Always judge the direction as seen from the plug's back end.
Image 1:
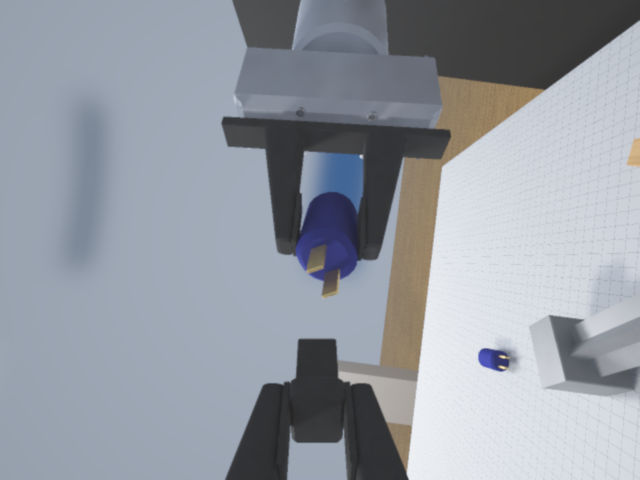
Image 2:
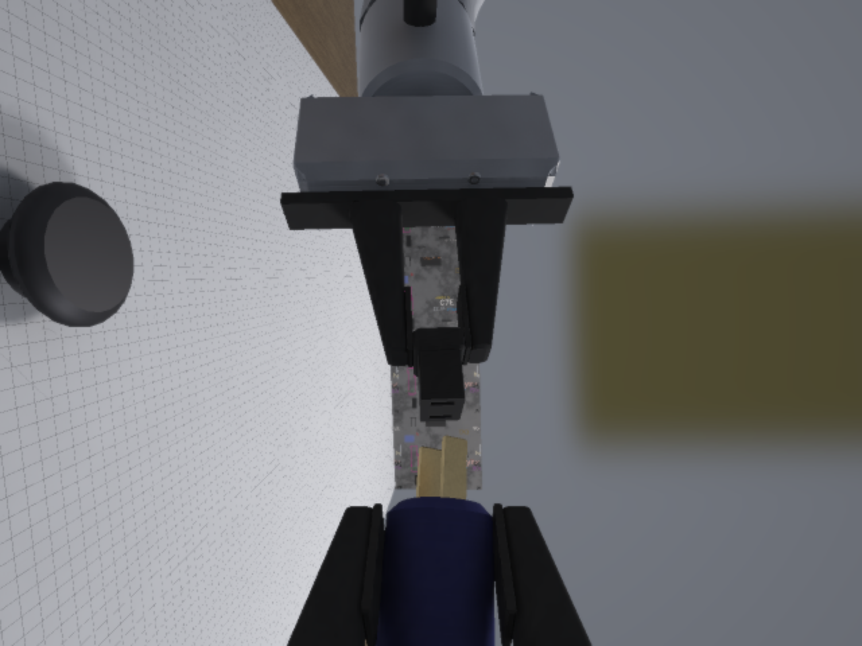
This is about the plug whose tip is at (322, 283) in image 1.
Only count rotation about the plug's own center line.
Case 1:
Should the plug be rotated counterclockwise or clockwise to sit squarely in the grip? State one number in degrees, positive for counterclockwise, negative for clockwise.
+29
